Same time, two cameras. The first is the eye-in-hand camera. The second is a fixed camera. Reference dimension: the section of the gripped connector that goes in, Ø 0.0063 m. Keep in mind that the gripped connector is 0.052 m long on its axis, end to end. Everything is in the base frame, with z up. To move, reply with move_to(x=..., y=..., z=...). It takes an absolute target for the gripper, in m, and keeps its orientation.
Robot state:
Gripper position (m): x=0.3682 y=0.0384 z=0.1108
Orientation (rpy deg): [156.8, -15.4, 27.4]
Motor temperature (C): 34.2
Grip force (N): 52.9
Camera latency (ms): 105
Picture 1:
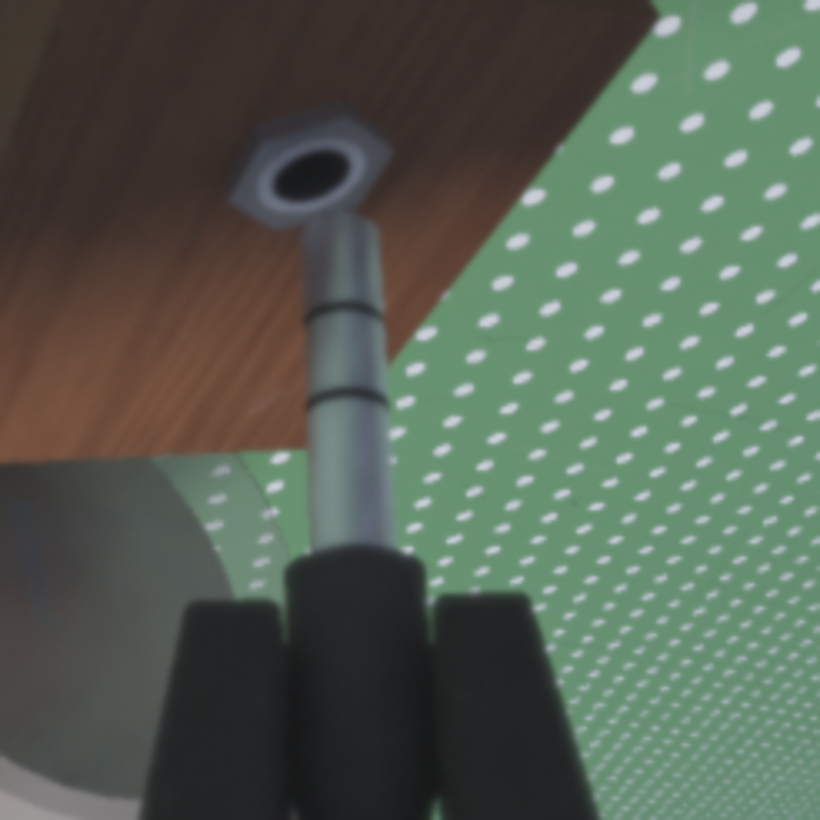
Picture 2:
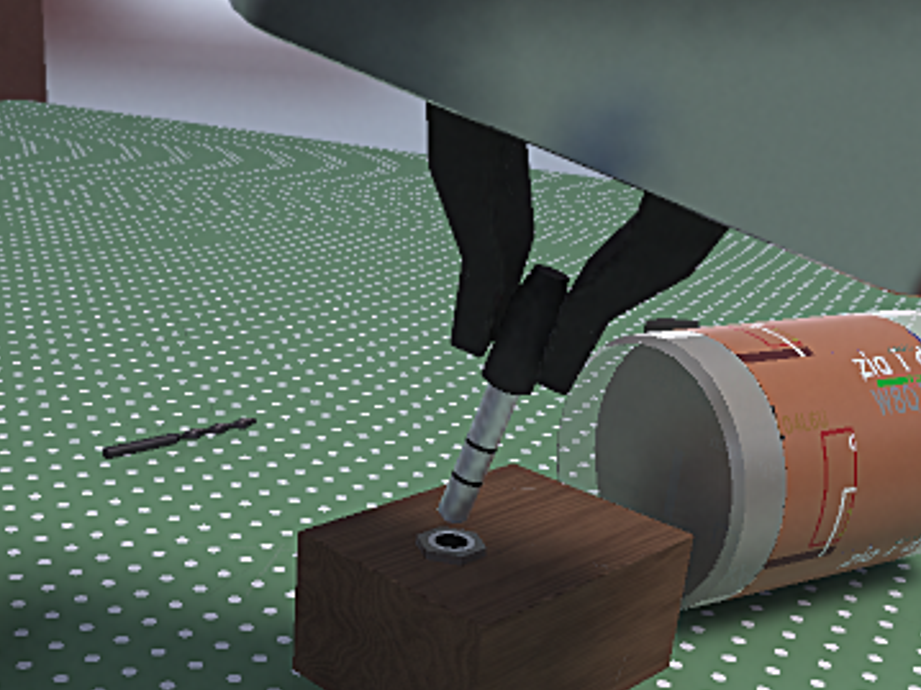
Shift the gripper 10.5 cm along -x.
move_to(x=0.2632, y=0.0384, z=0.1108)

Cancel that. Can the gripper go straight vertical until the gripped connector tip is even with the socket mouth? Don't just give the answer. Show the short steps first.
Now at x=0.3682 y=0.0384 z=0.1108
Move by x=0.0000 y=0.0000 z=-0.0041
x: 0.3682 + 0.0000 = 0.3682
y: 0.0384 + 0.0000 = 0.0384
z: 0.1108 - 0.0041 = 0.1067
Final answer: move_to(x=0.3682, y=0.0384, z=0.1067)
